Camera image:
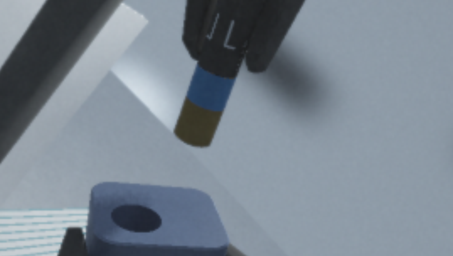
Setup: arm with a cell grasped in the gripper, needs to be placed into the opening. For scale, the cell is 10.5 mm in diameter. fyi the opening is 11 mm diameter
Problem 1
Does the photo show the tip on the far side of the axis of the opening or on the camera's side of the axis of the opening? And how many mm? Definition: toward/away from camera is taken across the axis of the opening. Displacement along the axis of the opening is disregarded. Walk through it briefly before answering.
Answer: Tip at [191, 137], opening at [136, 218]
Gap along the axis ≈ 7.3 mm
Pushed straight in, it lands at [186, 162]
Its miss has a component of 63.3 px away from the camera
Scale that way ≈ 1.97 px/mm
Offset = 63.3 / 1.97 = 32.1 mm
Final answer: far side, 32.1 mm
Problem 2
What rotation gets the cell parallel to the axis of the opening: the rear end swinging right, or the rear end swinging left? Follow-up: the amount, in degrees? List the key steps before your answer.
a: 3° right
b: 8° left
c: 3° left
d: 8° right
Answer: Tip at [191, 137]
30 mm back along its center line: [230, 31]
If it were straight, that would be at [212, 25]
The difference has a component of 17.9 px right
At about 4.12 px/mm, that's 17.9 / 4.12 = 4.3 mm
Its rear end leans asin(4.3 / 30) = 8° that way, so its tip points left
Final answer: b
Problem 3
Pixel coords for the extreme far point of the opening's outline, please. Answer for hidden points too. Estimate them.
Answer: [140, 205]
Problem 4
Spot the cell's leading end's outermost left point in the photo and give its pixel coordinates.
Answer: [173, 131]
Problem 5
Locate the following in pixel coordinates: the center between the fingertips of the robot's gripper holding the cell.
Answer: [221, 60]
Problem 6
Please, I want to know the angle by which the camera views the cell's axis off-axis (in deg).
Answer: 65°
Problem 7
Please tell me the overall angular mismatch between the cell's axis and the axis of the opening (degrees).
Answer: 9°
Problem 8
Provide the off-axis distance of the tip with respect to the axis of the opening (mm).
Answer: 33.3 mm
